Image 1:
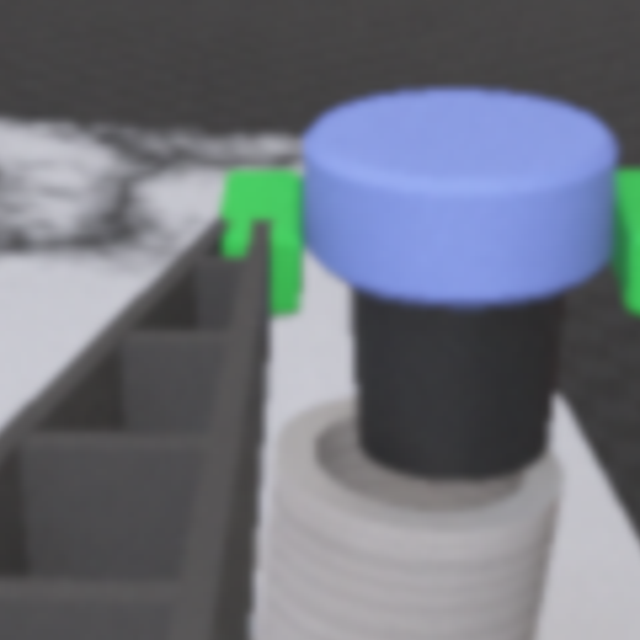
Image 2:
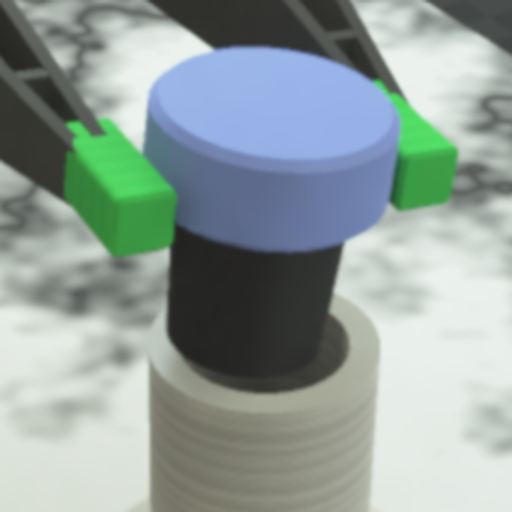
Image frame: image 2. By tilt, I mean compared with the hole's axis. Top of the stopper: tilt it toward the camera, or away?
Toward
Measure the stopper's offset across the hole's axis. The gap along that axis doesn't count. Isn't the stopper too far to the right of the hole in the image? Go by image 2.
No
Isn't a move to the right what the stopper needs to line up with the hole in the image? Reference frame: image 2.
Yes
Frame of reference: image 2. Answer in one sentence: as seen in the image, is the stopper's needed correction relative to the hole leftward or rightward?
Its needed correction is rightward.
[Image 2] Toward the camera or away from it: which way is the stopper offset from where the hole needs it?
Toward
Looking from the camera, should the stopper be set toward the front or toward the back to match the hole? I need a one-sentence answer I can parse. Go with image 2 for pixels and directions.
It should be set toward the back.
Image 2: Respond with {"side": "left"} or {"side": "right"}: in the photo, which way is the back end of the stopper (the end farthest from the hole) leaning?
{"side": "right"}
